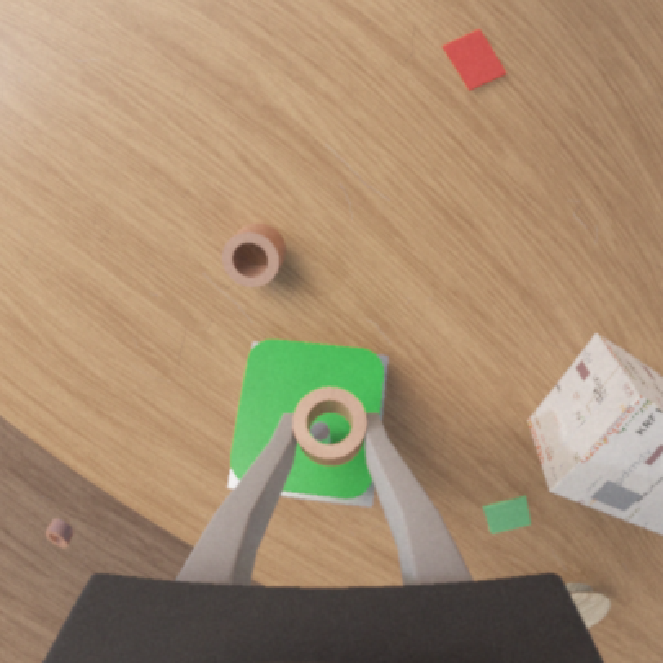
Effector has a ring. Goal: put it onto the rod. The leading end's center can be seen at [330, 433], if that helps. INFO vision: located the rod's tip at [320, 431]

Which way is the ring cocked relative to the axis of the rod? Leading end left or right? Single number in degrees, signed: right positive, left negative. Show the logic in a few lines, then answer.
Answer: Leading end at [330, 433]
10 mm back along its center line: [330, 426]
If it were straight, that would be at [330, 428]
The difference has a component of 0.1 px left
At about 2.65 px/mm, that's 0.1 / 2.65 = 0.0 mm
Its back end leans asin(0.0 / 10) = 0° that way
Answer: 0
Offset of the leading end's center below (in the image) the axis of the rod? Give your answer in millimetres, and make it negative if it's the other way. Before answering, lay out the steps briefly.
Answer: Leading end at [330, 433], rod at [320, 431]
Gap along the axis ≈ 10.3 mm
Pushed straight on, it lands at [331, 438]
Its miss has a component of 7.0 px down in the image
Scale that way ≈ 2.33 px/mm
Offset = 7.0 / 2.33 = 3.0 mm
Answer: 3.0
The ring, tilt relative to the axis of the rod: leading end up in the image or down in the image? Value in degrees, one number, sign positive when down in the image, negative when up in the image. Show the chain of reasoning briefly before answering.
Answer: Leading end at [330, 433]
10 mm back along its center line: [330, 426]
If it were straight, that would be at [330, 428]
The difference has a component of 1.6 px up in the image
At about 2.59 px/mm, that's 1.6 / 2.59 = 0.6 mm
Its back end leans asin(0.6 / 10) = 3° that way, so its leading end points down in the image
Answer: 3
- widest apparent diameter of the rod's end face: 19 px
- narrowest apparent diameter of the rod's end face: 19 px
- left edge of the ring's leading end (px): [297, 433]
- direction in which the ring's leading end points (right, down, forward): [0.02, 0.30, 0.95]
